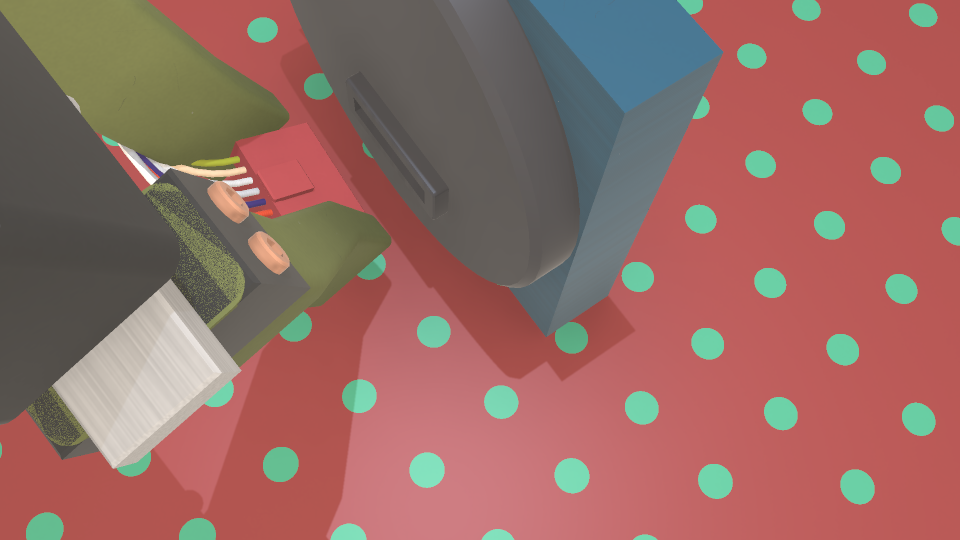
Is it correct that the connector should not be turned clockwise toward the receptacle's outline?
Yes
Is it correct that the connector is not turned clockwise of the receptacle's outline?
No
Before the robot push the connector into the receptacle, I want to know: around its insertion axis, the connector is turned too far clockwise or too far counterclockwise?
Too far clockwise
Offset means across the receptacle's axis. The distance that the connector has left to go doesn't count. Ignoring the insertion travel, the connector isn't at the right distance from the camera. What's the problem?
It's too far from the camera.
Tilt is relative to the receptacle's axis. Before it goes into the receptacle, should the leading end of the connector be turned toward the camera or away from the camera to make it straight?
toward
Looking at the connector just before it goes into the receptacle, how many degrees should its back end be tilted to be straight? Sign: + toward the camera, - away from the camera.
-21°
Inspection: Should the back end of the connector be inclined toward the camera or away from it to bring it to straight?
The back end should be inclined 21° away from the camera.
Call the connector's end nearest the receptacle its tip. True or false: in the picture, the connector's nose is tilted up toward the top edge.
False
